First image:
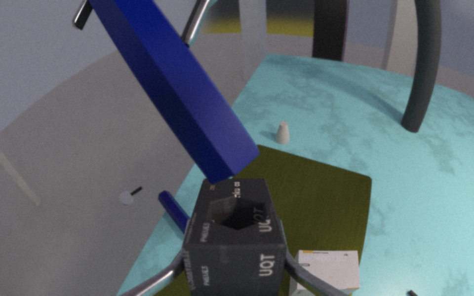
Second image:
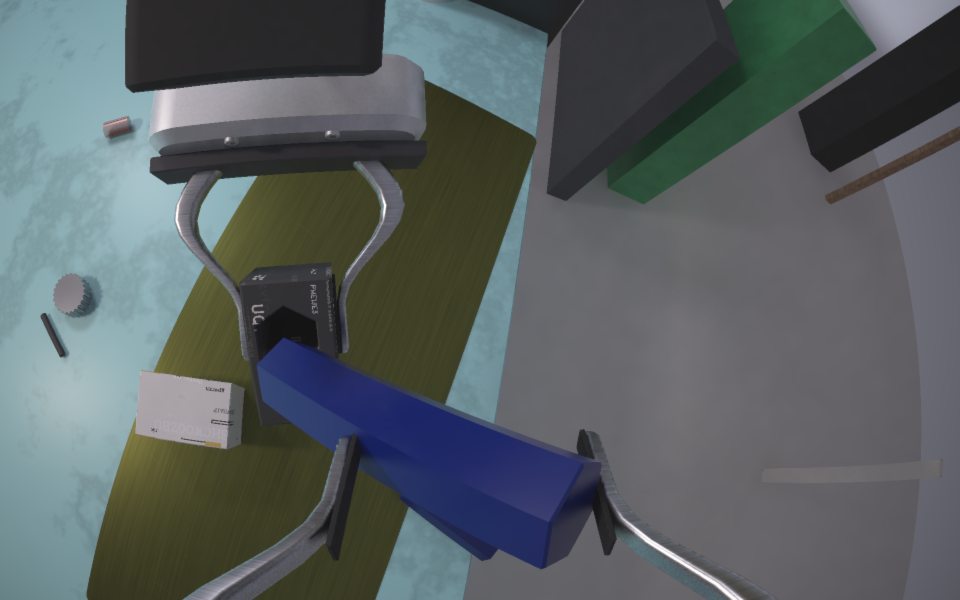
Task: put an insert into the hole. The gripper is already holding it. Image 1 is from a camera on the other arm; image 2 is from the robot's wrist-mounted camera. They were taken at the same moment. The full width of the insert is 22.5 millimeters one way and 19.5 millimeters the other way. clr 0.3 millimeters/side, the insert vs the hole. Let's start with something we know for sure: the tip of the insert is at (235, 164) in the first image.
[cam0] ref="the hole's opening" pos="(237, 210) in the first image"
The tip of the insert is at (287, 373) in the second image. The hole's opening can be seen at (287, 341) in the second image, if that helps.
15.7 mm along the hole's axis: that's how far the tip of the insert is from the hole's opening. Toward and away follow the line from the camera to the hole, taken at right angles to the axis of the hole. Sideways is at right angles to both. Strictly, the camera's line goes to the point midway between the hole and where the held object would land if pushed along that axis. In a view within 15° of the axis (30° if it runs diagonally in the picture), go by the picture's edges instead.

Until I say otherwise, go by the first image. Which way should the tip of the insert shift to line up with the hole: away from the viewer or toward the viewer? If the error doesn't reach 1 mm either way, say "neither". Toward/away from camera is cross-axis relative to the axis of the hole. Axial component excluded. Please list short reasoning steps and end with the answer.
The first image: tip at (235, 164), hole at (237, 210)
The second image: tip at (287, 373), hole at (287, 341)
Let g be the gap along the axis, d the offset away from the first image's camera, and s the offset to the right in the first image
s ≈ -0.6 mm
In the first image it looks 16.0 mm out along the axis: 0.85 g + 0.53 d = 16.0
In the second image it looks 9.1 mm out along the axis: 0.31 g + 0.88 d + 0.35 s = 9.1
Solving: g = 15.7 mm, d = 5.1 mm
Final answer: toward
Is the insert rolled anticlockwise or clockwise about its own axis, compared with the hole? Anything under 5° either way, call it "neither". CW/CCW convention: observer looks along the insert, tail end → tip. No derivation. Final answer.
neither
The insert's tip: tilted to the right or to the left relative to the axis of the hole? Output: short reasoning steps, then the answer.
Tip at (235, 164)
50 mm back along its center line: (155, 50)
If it were straight, that would be at (235, 20)
The difference has a component of 82.2 px to the left
At about 2.91 px/mm, that's 82.2 / 2.91 = 28.2 mm
Its tail end leans asin(28.2 / 50) = 34° that way, so its tip points to the right
Final answer: right
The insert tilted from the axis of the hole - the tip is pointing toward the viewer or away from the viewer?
toward
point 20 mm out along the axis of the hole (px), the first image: (237, 157)
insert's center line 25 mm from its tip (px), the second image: (335, 401)
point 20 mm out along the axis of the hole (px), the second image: (281, 362)
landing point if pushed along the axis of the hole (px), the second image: (291, 355)
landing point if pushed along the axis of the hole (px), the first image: (235, 203)
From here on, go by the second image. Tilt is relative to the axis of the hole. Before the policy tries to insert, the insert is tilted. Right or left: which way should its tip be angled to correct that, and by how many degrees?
Right, 33 degrees
